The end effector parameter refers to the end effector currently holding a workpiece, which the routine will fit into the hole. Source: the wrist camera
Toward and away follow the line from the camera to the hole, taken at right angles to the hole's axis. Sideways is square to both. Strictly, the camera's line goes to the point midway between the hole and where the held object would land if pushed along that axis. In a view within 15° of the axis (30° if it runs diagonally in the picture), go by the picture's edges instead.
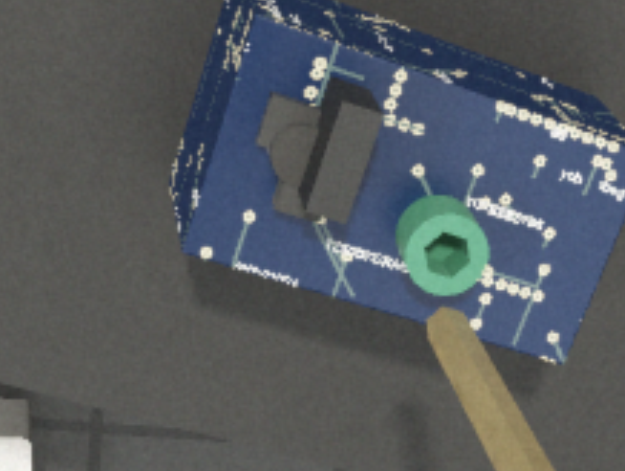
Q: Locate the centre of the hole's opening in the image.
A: (447, 255)

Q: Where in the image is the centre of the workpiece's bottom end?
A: (445, 325)

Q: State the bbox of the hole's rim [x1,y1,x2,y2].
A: [424, 232, 469, 277]

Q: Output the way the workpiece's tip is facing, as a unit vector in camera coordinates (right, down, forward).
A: [-0.27, -0.52, 0.81]

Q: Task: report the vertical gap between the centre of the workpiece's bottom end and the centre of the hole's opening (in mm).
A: 16.4 mm

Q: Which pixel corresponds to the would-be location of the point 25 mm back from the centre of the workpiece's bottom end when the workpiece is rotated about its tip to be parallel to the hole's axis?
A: (506, 449)

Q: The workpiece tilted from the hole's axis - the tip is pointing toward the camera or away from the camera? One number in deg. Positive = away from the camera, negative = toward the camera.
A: -1

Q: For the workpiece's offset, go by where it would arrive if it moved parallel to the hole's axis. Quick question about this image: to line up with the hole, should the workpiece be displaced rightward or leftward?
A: It should be displaced rightward.

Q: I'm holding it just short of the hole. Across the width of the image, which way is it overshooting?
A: To the left.
